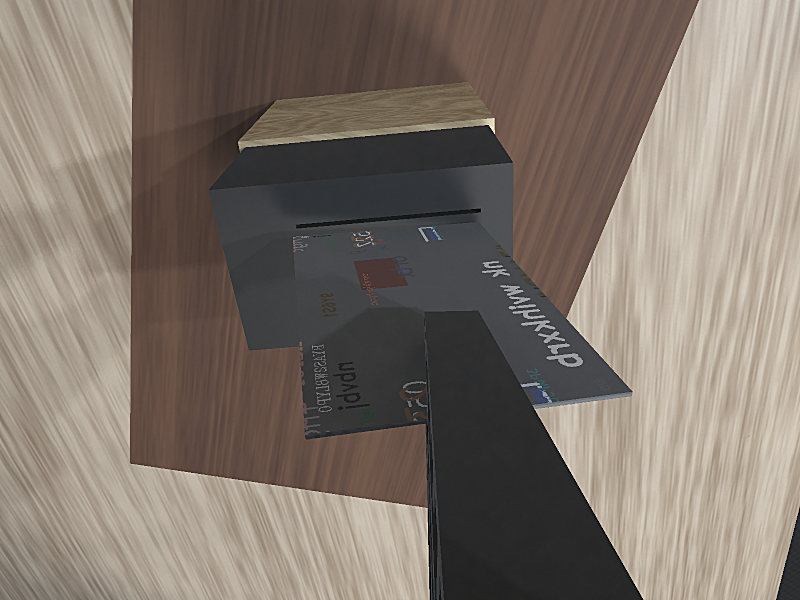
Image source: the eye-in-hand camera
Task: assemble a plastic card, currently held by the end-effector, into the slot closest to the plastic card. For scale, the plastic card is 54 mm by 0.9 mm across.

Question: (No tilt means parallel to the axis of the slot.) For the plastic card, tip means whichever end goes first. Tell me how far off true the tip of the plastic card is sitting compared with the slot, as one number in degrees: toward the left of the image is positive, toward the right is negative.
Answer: 10°

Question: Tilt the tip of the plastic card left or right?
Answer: Right

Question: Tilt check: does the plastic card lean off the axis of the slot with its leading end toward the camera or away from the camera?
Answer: away

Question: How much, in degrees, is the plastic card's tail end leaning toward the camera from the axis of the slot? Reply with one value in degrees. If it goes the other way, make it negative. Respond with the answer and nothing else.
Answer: 2
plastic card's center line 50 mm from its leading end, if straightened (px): (386, 319)
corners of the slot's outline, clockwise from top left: (299, 224), (477, 208), (477, 212), (299, 228)

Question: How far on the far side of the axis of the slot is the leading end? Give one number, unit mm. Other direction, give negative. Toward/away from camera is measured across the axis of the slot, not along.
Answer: 2
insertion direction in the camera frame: [-0.01, -0.48, 0.88]
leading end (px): (387, 230)
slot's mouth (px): (387, 218)
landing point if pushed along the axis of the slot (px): (388, 224)

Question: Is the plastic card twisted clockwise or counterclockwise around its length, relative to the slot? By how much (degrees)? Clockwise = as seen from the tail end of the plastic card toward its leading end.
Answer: clockwise, 4°

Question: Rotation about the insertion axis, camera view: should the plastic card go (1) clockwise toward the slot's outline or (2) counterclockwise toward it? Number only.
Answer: 2
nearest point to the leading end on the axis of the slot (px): (387, 224)
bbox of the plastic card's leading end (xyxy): [297, 222, 473, 239]
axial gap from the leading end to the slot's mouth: 5 mm
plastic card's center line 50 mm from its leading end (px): (426, 310)
